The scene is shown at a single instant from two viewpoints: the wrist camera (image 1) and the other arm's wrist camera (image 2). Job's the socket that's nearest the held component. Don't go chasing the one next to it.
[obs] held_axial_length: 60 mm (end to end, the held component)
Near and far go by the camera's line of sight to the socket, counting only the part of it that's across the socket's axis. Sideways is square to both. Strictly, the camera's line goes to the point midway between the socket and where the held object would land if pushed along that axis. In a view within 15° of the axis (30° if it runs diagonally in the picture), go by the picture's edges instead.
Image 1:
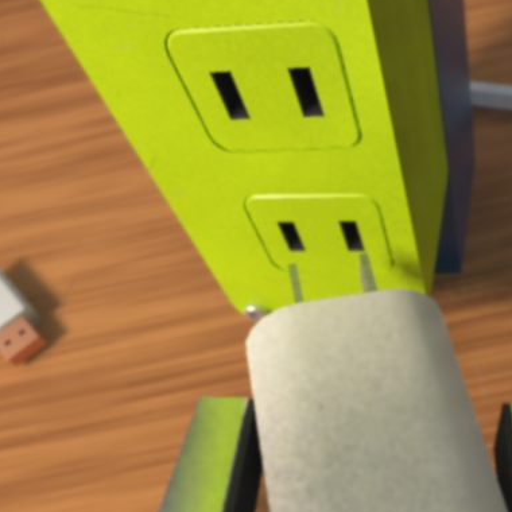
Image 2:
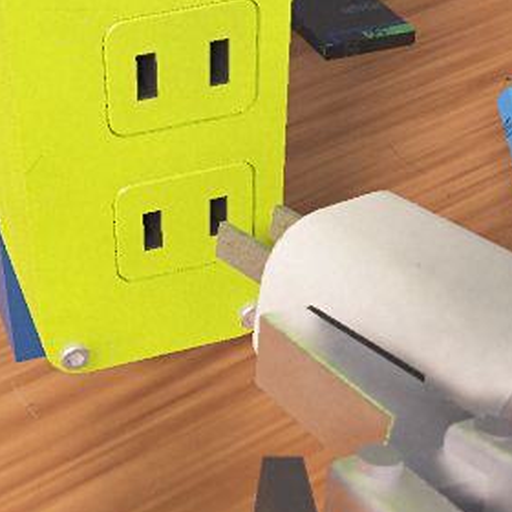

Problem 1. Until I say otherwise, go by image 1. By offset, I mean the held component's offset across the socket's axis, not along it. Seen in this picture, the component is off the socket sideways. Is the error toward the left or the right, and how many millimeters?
Toward the right, 3 mm
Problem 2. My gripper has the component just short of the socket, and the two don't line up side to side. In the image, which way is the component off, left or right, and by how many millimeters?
Right, 3 mm
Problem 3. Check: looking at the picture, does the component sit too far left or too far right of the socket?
Too far right
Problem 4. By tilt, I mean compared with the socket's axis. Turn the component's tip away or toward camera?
toward
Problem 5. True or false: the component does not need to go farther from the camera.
False
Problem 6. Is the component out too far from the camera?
No
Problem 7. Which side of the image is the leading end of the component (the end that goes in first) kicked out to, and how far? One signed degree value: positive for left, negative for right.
19°
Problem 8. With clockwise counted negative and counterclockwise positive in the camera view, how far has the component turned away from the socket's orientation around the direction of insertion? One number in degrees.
-10°
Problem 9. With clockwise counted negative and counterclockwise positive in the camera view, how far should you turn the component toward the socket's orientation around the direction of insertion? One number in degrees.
+10°
